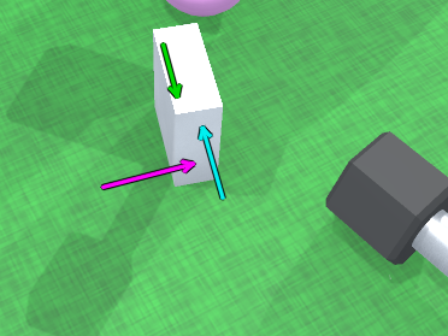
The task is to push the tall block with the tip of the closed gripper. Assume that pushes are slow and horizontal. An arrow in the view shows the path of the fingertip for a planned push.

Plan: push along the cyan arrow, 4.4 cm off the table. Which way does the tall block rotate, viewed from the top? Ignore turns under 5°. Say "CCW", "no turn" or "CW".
no turn
